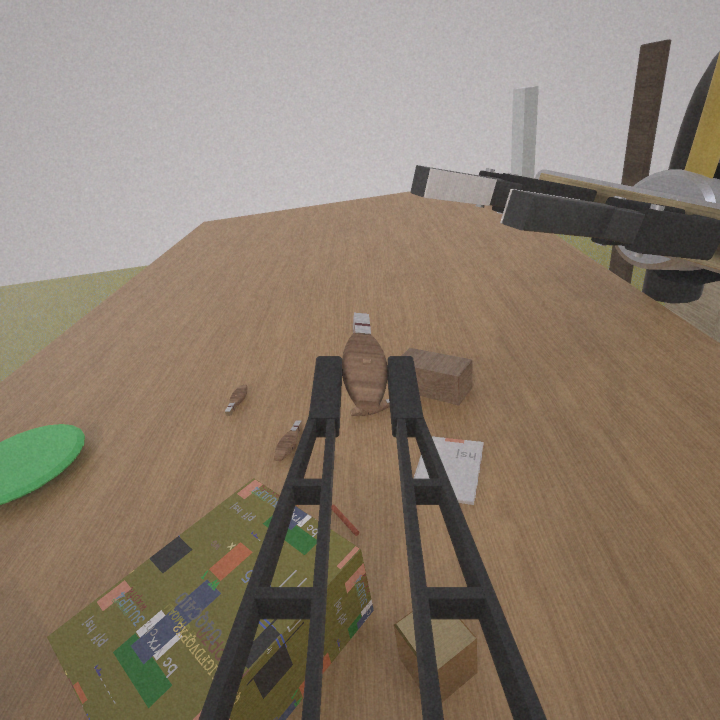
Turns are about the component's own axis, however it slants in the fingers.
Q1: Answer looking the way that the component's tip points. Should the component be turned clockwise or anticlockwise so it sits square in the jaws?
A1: Anticlockwise
